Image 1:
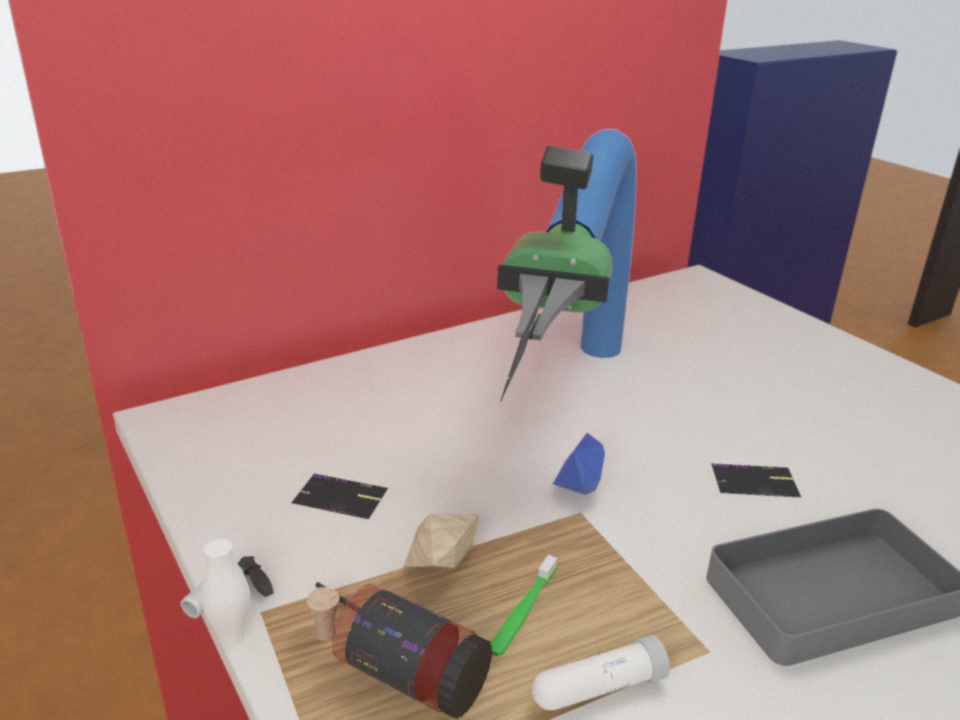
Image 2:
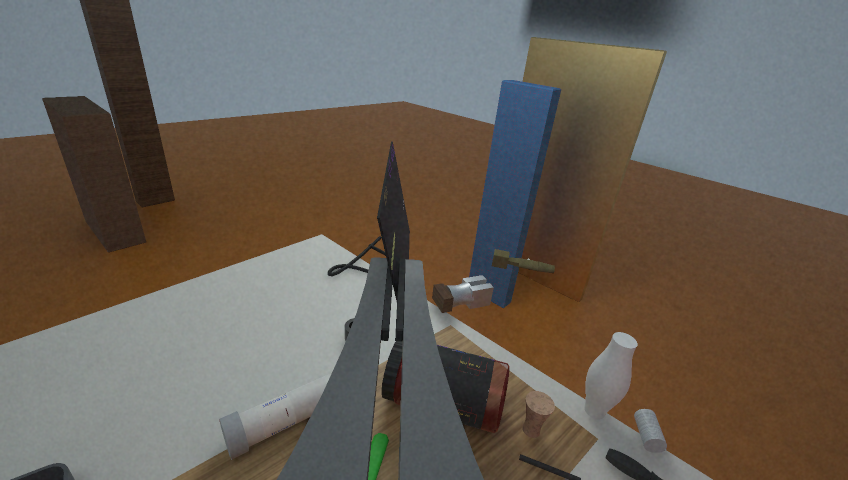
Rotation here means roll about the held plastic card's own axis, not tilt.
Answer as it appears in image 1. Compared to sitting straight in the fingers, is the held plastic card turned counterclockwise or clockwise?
clockwise

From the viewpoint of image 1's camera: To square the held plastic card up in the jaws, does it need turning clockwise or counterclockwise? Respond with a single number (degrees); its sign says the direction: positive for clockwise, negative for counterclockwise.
-13

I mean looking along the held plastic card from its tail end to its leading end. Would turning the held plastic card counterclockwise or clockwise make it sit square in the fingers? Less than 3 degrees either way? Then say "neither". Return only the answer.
clockwise

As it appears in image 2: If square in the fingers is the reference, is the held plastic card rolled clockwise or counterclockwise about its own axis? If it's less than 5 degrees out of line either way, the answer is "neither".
counterclockwise
